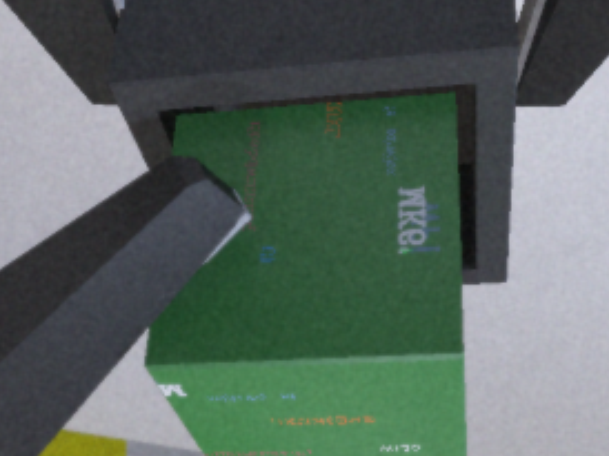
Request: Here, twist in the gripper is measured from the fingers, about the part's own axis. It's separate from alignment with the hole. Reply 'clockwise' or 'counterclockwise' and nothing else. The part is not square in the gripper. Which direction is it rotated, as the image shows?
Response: clockwise

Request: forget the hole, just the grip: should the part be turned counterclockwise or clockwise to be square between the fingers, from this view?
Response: counterclockwise

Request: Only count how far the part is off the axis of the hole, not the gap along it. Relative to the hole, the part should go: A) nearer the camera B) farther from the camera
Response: B
